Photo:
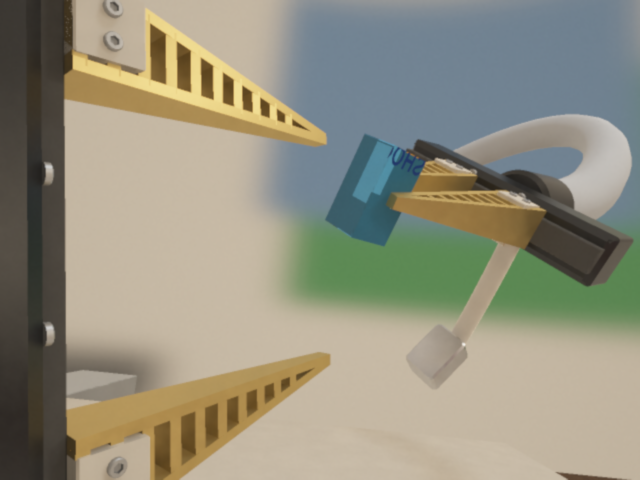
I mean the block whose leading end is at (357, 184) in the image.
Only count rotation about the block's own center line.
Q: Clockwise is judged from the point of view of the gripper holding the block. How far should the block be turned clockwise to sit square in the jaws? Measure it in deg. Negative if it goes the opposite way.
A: -5
